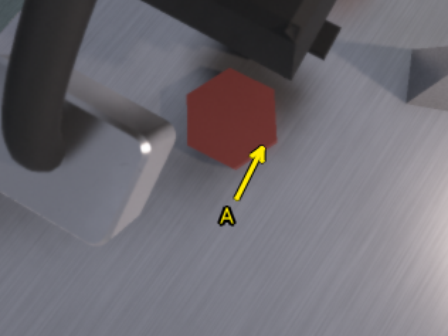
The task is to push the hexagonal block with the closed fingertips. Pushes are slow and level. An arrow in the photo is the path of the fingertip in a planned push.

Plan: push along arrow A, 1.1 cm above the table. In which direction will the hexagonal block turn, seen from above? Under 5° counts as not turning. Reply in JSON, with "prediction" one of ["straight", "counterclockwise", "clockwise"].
{"prediction": "counterclockwise"}
